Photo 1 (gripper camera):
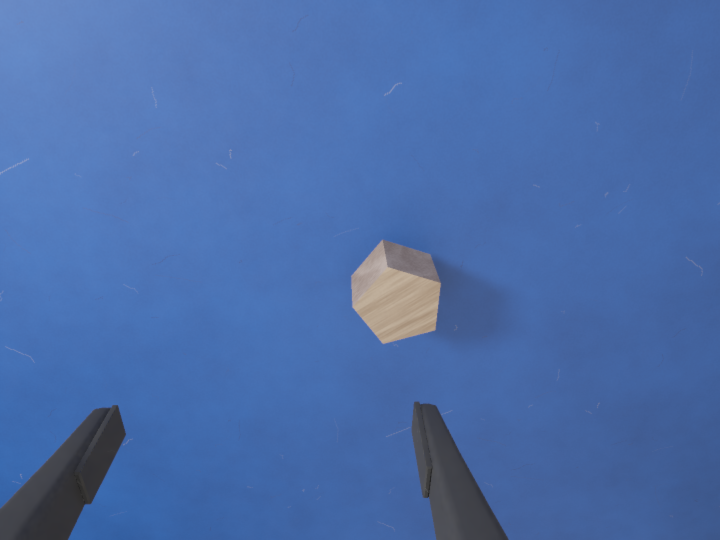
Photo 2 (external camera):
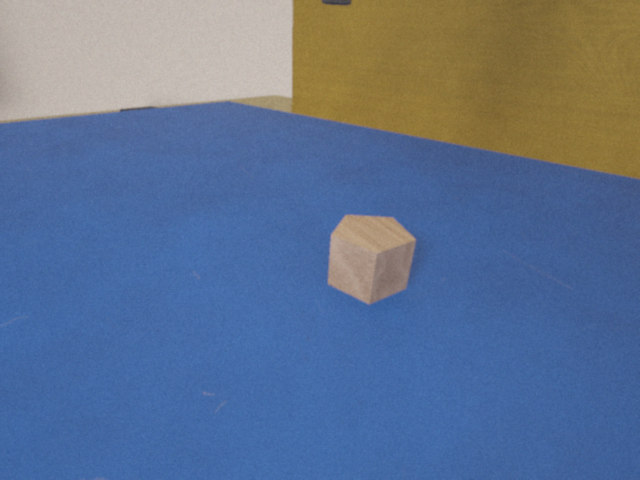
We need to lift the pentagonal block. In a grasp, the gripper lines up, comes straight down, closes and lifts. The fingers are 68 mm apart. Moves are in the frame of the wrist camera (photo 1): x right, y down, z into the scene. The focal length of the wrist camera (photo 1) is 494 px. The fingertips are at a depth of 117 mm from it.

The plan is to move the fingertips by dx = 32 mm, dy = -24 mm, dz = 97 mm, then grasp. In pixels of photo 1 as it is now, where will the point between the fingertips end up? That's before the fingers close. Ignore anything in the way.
(385, 294)

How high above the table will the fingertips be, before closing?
14 mm

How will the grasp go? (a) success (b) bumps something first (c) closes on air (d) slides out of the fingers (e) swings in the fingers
a
